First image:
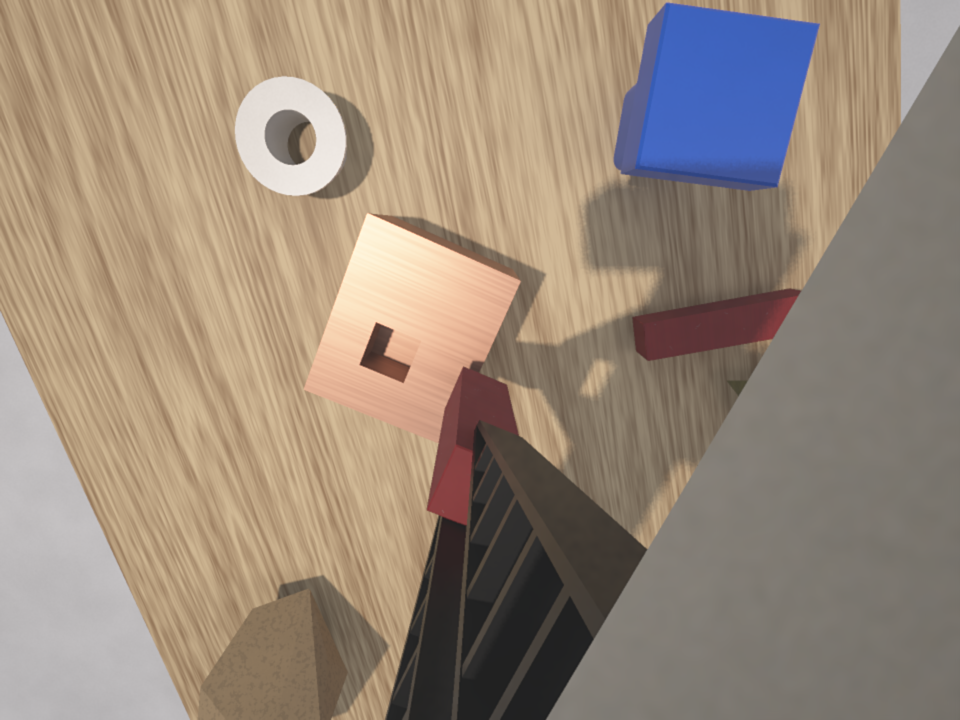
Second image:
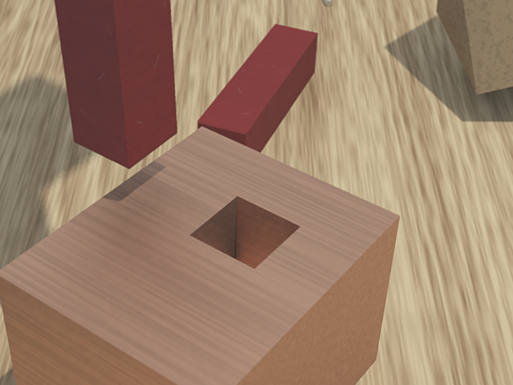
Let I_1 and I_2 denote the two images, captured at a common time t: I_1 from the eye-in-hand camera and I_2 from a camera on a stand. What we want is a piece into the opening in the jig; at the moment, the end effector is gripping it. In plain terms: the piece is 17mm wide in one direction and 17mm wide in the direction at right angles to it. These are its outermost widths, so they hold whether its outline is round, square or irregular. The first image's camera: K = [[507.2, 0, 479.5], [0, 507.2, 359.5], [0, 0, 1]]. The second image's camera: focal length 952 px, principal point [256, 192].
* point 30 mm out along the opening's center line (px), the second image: [249, 119]
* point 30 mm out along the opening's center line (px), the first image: [373, 376]
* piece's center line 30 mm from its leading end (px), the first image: [476, 425]
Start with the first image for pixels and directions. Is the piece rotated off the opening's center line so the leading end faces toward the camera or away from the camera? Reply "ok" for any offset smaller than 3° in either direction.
ok
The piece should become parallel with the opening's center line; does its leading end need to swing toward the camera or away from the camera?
toward
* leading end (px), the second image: [126, 138]
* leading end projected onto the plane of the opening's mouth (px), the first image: [476, 387]
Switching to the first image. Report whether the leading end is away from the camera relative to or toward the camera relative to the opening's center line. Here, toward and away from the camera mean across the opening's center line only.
away
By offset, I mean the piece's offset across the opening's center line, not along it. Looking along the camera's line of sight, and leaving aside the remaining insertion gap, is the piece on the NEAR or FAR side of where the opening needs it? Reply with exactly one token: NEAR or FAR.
FAR
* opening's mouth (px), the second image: [245, 230]
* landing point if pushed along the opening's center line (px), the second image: [128, 174]
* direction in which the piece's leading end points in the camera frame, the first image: [-0.01, -0.22, 0.97]
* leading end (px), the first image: [475, 396]
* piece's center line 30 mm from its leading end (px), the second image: [115, 25]
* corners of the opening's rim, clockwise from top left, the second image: [189, 235], [237, 195], [300, 226], [254, 269]
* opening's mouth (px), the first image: [389, 353]
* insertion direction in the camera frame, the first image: [0.00, -0.26, 0.97]
